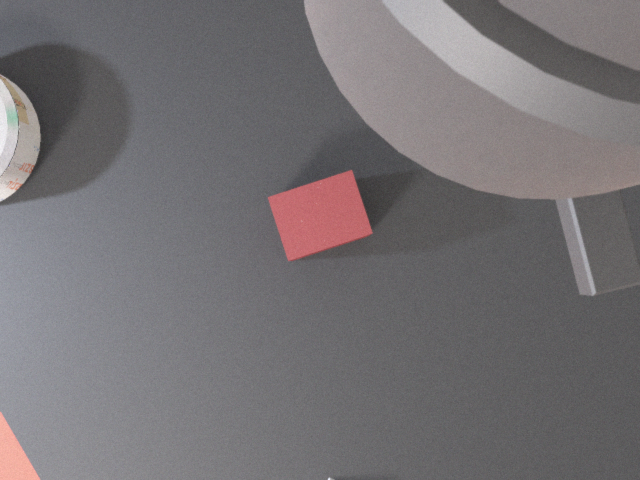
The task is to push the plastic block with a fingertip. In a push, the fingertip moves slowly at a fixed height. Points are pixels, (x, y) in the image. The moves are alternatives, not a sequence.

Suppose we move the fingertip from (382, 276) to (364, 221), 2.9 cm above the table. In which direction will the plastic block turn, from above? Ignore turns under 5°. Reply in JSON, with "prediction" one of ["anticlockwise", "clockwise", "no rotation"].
{"prediction": "anticlockwise"}

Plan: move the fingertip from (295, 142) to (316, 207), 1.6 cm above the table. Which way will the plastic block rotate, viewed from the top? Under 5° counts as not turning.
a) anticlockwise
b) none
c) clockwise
b

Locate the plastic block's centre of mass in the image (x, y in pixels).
(320, 217)

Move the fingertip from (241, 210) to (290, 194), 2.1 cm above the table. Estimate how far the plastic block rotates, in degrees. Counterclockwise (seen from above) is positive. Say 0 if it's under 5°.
-17

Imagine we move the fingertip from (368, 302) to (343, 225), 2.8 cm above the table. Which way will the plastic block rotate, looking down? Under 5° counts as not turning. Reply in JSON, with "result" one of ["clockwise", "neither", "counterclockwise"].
{"result": "counterclockwise"}

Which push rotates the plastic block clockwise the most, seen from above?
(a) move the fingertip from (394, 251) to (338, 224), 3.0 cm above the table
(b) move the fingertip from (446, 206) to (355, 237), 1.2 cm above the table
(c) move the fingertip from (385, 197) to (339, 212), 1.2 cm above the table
(b)

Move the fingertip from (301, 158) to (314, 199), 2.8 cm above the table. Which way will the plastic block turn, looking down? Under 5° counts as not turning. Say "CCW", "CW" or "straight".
straight

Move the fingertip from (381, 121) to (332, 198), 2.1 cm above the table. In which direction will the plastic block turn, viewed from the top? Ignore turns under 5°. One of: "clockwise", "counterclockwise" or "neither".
neither

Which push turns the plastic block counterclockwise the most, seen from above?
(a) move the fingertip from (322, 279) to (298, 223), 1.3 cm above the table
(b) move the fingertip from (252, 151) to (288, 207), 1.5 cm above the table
(b)
